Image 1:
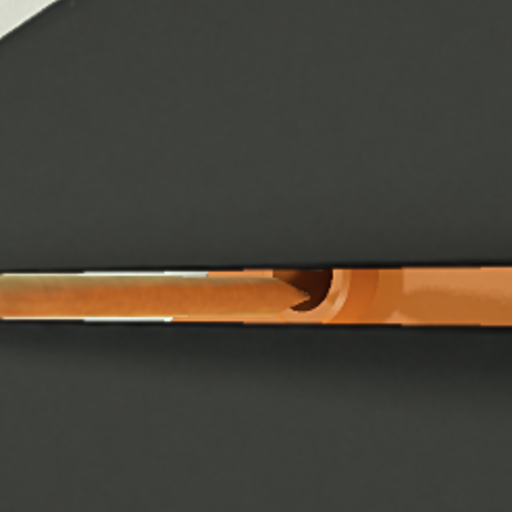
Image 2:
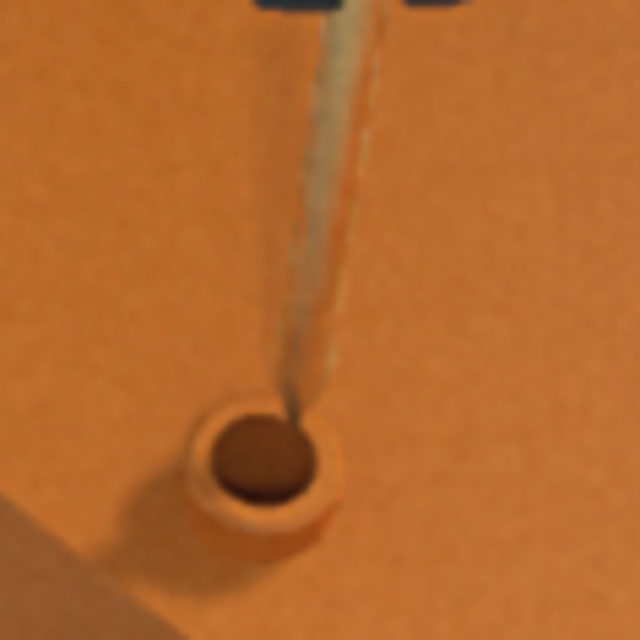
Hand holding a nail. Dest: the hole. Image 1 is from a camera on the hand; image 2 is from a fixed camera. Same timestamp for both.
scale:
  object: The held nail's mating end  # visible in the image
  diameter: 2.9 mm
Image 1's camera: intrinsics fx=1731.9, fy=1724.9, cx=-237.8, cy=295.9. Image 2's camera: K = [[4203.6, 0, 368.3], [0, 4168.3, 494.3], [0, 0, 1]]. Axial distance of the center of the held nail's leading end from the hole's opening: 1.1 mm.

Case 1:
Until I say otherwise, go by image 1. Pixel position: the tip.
x=307, y=296
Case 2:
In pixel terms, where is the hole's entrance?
x=302, y=274
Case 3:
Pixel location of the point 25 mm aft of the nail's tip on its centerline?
x=73, y=296
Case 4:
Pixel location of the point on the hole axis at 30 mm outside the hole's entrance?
x=2, y=270
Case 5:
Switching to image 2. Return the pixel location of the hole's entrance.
x=263, y=460
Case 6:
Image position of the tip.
x=294, y=423
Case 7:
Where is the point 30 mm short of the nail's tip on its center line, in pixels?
x=346, y=70
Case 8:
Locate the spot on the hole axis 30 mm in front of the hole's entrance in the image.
x=314, y=138
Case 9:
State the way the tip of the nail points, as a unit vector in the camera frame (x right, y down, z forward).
[-0.10, 0.53, 0.84]
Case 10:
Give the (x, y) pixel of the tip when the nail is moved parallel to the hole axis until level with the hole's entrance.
x=292, y=434
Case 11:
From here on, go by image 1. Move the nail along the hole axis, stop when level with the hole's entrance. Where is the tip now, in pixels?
x=317, y=296
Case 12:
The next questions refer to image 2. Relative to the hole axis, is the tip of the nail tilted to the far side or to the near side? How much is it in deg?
Near side, 3°
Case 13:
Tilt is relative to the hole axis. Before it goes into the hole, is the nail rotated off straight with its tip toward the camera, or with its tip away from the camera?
It's rotated with its tip toward the camera.
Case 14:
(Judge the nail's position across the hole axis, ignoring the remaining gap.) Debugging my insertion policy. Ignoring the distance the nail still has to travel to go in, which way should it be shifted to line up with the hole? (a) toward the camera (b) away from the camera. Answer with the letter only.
a
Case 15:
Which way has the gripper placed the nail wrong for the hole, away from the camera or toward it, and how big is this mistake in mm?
Away from the camera, 1.8 mm.
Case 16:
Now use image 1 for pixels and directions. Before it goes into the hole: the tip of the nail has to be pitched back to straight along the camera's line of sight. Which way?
Toward the lens
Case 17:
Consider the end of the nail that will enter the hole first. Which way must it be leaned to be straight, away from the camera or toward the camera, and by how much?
Toward the camera, 3°
